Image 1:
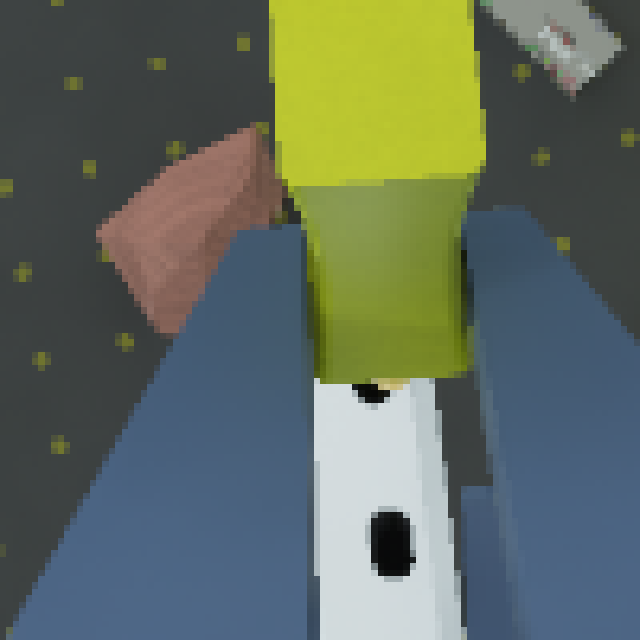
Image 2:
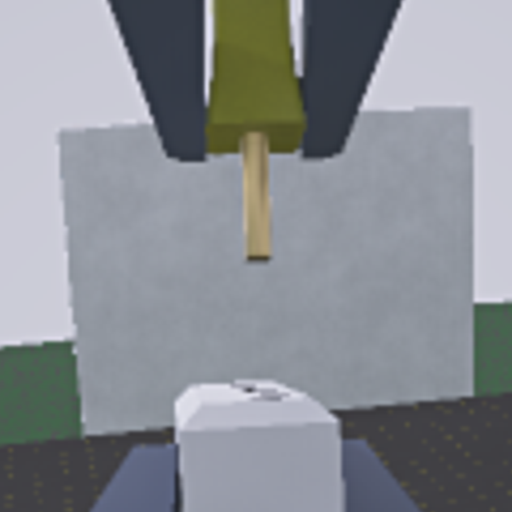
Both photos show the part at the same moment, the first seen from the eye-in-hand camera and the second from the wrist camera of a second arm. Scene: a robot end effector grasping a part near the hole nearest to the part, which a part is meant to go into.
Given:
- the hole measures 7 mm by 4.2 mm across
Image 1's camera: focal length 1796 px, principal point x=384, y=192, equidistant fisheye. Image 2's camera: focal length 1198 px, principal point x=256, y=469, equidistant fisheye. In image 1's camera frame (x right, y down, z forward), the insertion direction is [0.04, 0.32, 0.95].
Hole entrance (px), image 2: x=247, y=384
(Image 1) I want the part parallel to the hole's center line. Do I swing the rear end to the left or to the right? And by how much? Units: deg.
1 deg left
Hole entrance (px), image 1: x=372, y=369
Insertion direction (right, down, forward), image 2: [0.06, 0.99, 0.11]
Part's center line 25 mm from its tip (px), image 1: x=384, y=247
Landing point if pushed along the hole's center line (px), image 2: x=265, y=384
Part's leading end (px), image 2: x=258, y=259
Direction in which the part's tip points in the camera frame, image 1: [0.02, 0.42, 0.91]
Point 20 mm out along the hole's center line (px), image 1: x=361, y=319
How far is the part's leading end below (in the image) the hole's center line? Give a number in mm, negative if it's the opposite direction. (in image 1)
2.7
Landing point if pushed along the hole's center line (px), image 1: x=396, y=396
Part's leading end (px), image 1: x=390, y=359
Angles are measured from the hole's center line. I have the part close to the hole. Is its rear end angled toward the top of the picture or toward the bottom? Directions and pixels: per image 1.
Top
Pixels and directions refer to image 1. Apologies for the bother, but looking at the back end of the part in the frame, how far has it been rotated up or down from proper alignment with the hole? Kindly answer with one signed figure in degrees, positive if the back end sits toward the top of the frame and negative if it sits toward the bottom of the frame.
+7°
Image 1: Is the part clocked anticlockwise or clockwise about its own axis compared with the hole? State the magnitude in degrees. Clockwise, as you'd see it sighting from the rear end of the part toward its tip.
2 deg clockwise
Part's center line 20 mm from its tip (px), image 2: x=253, y=109
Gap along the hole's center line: 16.1 mm
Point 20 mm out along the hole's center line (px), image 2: x=239, y=231
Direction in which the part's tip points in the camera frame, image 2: [0.03, 1.00, 0.00]
